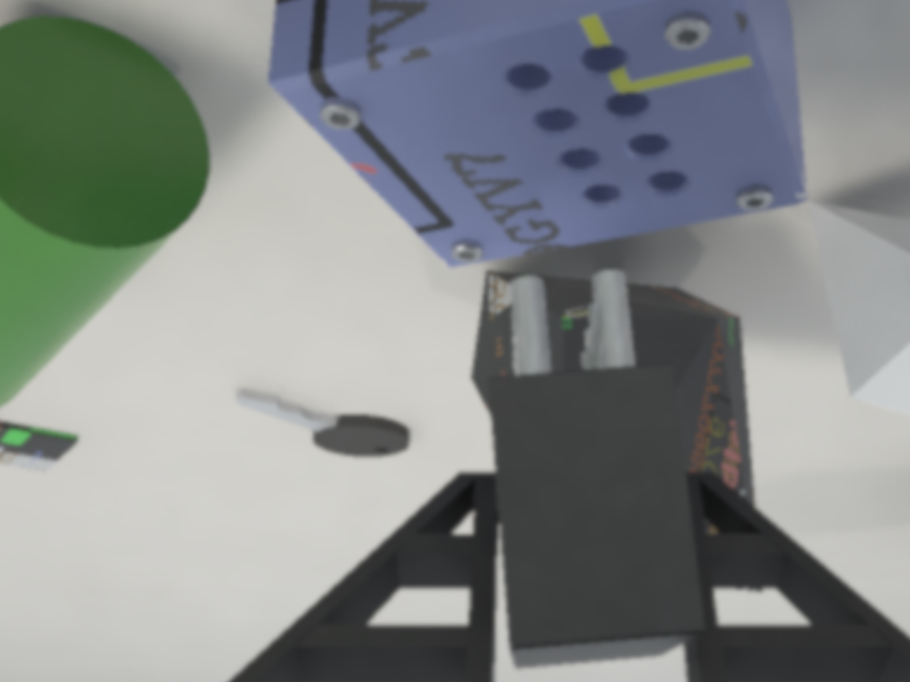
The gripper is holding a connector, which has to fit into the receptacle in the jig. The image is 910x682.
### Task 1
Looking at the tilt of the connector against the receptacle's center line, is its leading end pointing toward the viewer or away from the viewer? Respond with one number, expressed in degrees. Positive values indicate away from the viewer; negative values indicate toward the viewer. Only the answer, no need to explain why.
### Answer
-5.2

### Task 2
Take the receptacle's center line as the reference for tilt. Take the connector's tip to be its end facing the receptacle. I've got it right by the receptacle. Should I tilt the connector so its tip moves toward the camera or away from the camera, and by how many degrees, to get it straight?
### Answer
Tip away from the camera, 5.2°

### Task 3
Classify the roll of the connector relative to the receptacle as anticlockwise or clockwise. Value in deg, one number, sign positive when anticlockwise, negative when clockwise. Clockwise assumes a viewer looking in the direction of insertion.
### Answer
-21.2

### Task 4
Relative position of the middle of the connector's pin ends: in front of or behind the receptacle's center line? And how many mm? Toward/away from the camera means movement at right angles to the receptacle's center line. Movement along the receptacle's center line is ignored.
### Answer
5.5 mm behind

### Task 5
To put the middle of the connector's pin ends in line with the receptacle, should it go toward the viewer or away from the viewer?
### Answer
Toward

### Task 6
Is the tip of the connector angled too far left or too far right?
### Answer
Too far left

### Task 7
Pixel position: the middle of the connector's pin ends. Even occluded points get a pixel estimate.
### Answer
[564, 321]

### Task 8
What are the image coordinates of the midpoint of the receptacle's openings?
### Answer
[603, 136]

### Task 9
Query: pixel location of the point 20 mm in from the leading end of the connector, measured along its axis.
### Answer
[581, 503]

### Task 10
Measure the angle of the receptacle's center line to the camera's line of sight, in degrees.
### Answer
56.5

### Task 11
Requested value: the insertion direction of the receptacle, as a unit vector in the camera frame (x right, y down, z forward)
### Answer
[0.00, -0.94, 0.34]

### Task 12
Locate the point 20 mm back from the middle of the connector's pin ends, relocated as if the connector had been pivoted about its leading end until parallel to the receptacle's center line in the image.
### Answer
[565, 500]

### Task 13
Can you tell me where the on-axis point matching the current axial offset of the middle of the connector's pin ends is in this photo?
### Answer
[606, 298]

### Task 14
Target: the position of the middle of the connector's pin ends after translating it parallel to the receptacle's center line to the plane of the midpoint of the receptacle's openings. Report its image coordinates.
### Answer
[563, 164]

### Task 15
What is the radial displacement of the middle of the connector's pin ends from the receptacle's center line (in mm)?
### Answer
7.1
